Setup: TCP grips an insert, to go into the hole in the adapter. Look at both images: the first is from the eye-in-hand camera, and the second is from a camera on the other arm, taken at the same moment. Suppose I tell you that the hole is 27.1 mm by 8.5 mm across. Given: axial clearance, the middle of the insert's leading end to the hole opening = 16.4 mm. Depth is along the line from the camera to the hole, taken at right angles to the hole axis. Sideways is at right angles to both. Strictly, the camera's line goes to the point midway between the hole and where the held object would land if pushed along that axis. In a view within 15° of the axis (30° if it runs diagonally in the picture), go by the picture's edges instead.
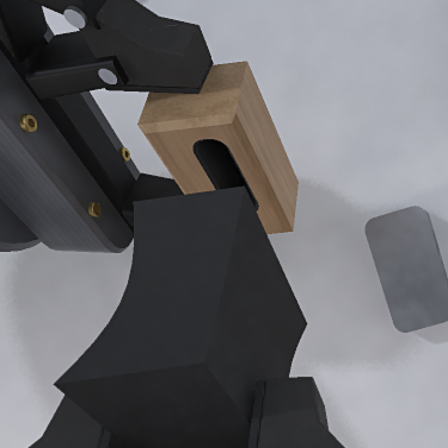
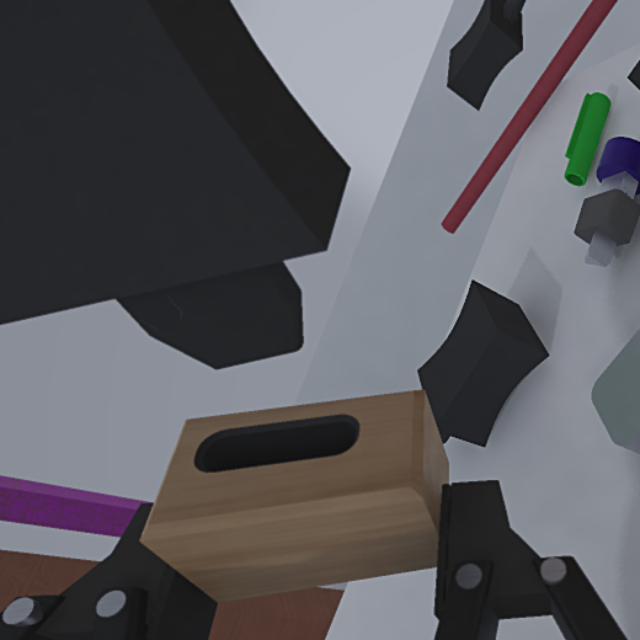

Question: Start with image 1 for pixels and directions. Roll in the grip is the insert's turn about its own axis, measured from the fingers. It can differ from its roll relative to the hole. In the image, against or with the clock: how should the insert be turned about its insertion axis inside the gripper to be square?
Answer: with the clock
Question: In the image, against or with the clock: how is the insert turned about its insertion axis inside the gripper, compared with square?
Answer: against the clock
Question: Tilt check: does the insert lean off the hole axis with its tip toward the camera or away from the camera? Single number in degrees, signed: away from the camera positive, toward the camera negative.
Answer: 8.1
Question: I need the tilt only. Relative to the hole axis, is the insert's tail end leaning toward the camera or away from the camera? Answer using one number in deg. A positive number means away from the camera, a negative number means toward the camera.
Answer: -8.1
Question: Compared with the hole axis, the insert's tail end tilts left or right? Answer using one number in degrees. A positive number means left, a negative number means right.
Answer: 1.5
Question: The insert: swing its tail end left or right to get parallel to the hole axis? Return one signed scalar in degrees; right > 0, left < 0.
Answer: 1.5
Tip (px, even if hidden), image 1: (242, 223)
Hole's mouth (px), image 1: (227, 179)
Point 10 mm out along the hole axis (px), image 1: (223, 203)
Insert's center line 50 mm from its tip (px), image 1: (213, 355)
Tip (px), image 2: (259, 354)
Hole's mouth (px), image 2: (278, 442)
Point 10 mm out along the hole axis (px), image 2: (253, 405)
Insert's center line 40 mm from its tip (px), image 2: (53, 88)
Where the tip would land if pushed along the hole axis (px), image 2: (298, 418)
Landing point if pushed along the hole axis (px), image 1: (249, 184)
